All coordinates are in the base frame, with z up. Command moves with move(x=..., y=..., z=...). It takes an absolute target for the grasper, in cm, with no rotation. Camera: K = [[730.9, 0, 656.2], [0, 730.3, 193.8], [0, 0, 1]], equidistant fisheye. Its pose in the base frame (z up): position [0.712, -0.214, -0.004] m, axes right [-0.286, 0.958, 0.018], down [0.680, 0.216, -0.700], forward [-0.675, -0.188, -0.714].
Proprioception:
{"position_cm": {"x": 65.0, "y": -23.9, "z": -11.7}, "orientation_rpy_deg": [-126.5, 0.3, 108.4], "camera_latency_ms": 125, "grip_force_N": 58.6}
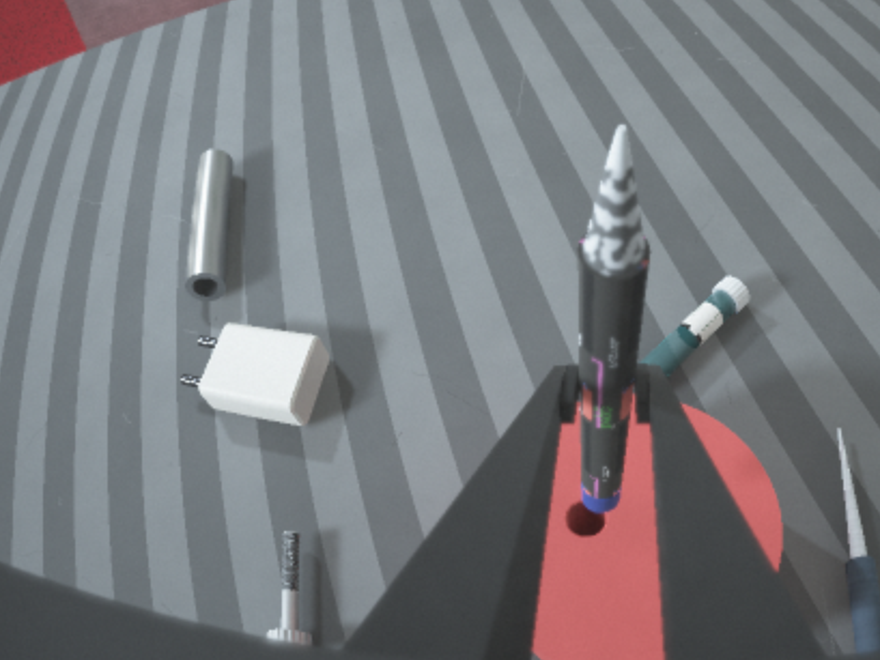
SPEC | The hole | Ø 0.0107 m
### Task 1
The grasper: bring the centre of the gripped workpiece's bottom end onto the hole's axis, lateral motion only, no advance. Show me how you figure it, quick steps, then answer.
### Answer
Now at {"x": 65.0, "y": -23.9, "z": -11.7}
Move by {"x": 0.0, "y": -0.6, "z": 0.0}
x: 65.0 + 0.0 = 65.0
y: -23.9 - 0.6 = -24.5
z: -11.7 + 0.0 = -11.7
Answer: move(x=65.0, y=-24.5, z=-11.7)
